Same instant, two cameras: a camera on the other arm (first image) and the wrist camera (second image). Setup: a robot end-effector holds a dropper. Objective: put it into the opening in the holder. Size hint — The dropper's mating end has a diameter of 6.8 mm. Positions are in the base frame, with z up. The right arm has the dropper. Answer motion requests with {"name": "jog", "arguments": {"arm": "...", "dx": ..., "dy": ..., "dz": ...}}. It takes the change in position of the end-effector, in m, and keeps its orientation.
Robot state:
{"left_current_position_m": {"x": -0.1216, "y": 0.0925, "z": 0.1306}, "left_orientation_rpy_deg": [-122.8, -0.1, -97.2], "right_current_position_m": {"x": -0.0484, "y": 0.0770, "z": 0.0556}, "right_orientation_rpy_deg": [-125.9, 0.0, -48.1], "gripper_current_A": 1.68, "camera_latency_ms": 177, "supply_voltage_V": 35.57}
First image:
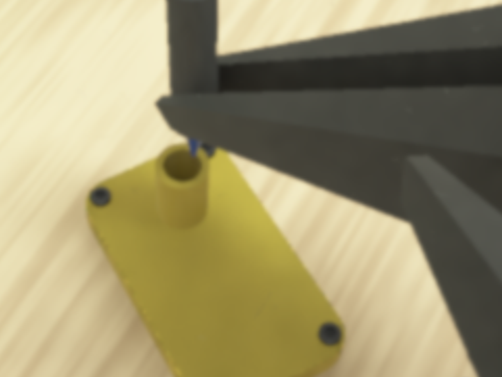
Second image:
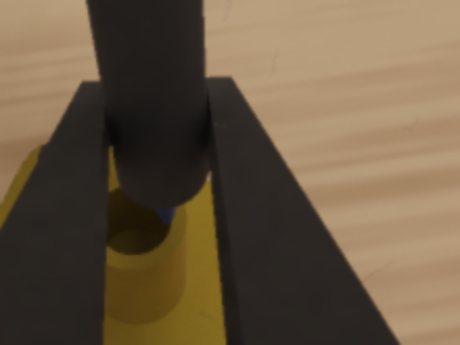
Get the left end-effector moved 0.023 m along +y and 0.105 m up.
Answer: {"name": "jog", "arguments": {"arm": "left", "dx": 0.0000, "dy": 0.0230, "dz": 0.1050}}

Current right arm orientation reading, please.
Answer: [-125.9, 0.0, -48.1]
